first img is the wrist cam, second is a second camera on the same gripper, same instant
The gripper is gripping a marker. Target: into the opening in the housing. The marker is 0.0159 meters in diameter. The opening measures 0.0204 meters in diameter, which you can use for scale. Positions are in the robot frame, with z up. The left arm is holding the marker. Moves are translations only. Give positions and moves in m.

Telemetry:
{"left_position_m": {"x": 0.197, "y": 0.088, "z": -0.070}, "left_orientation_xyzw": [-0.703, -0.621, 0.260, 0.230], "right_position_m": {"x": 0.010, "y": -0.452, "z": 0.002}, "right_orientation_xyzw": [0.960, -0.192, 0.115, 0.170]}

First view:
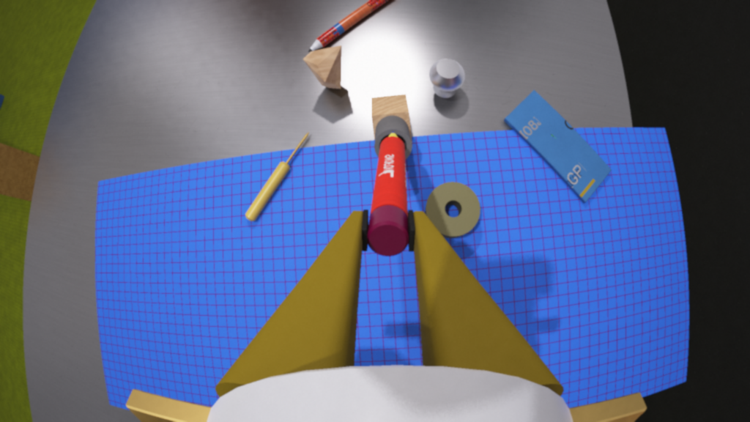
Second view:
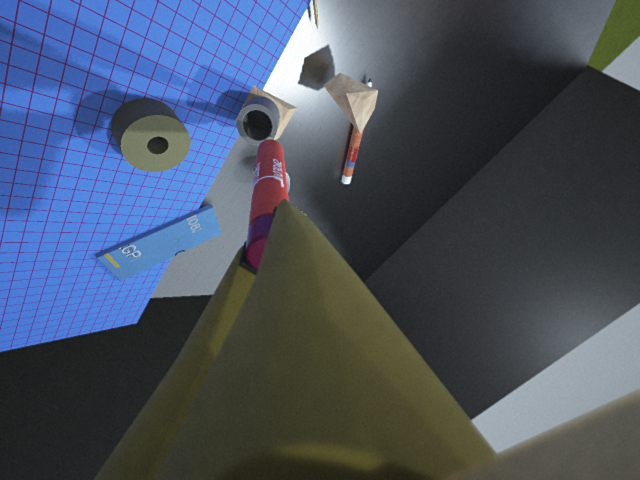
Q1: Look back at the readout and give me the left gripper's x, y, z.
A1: {"x": 0.197, "y": 0.088, "z": -0.070}
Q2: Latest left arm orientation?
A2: [-0.703, -0.621, 0.260, 0.230]
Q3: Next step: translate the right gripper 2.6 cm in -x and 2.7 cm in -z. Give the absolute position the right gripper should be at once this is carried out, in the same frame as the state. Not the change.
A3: {"x": -0.016, "y": -0.452, "z": -0.025}
